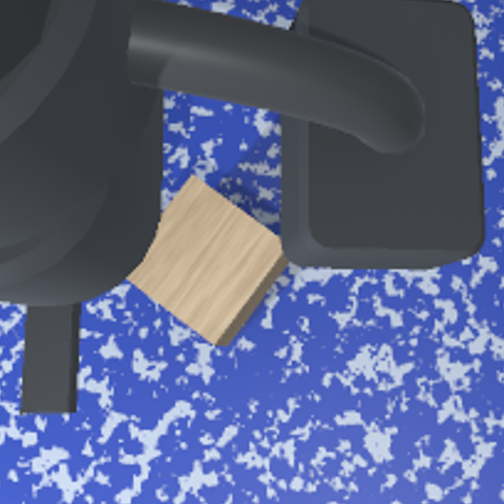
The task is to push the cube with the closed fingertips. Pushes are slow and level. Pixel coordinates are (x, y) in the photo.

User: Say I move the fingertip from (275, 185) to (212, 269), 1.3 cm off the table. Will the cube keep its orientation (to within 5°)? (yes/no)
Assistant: yes
